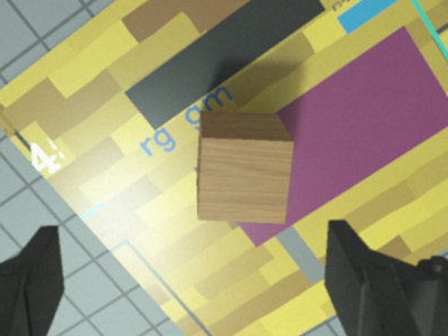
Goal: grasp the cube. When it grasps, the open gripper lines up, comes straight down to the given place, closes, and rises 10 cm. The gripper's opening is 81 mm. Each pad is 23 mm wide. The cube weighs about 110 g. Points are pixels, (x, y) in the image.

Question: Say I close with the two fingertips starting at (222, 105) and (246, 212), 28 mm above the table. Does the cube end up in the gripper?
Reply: Yes.
